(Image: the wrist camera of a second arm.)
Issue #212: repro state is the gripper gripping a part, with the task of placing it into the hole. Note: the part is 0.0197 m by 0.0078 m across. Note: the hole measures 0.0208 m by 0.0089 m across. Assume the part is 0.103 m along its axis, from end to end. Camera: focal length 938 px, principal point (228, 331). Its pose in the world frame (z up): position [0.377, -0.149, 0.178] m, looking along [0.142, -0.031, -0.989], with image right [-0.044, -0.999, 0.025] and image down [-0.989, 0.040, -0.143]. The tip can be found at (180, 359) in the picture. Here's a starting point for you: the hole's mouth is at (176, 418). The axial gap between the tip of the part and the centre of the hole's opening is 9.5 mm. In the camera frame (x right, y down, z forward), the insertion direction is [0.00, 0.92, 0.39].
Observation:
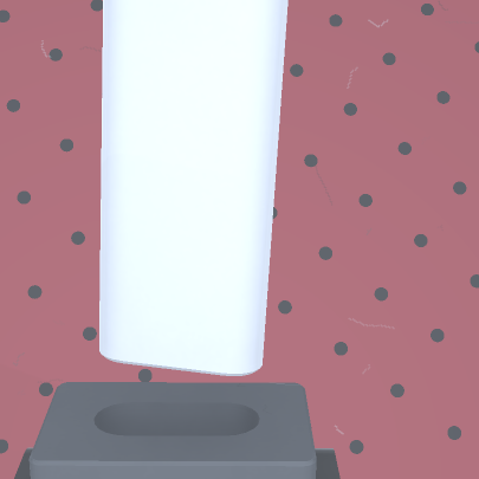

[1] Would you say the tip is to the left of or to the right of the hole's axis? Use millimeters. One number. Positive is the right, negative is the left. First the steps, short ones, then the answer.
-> Tip at (180, 359), hole at (176, 418)
Gap along the axis ≈ 9.5 mm
Pushed straight in, it lands at (181, 430)
Its miss has a component of 4.4 px to the right
Scale that way ≈ 8.06 px/mm
Offset = 4.4 / 8.06 = 0.5 mm
Answer: 0.5
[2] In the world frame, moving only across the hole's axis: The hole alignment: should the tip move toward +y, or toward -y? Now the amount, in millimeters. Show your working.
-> Move to the right ≈ -0.5 mm, along [-0.01, -1.00, -0.03]
Move further from the camera ≈ 3.0 mm, along [0.51, 0.01, -0.86]
y: -0.5 × -1.0 + 3.0 × 0.01 = 0.5 mm
Answer: +y, 0.5 mm
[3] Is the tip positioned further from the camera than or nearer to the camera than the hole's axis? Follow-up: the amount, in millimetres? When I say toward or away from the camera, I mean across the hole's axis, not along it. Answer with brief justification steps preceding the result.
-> Tip at (180, 359), hole at (176, 418)
Gap along the axis ≈ 9.5 mm
Pushed straight in, it lands at (181, 430)
Its miss has a component of 11.6 px nearer to the camera
Scale that way ≈ 3.84 px/mm
Offset = 11.6 / 3.84 = 3.0 mm
Answer: Nearer, 3.0 mm
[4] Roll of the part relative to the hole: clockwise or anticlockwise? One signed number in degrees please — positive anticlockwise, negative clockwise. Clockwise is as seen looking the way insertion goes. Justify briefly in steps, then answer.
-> Across its tip, its midline runs from (105, 350) to (256, 368)
Matched to the hole, that would run from (102, 355) to (257, 363)
So it's rolled about 11° clockwise
Answer: -11
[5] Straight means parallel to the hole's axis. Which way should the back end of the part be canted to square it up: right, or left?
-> It should be canted left.
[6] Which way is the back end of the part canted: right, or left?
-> It's canted right.
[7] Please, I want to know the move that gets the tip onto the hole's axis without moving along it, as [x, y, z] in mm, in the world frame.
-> [1.6, 0.6, -2.6]
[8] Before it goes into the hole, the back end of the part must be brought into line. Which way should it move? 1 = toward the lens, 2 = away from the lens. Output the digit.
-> 1
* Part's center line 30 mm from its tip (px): (190, 101)
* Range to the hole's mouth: 11.9 cm
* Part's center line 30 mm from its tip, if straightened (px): (175, 103)
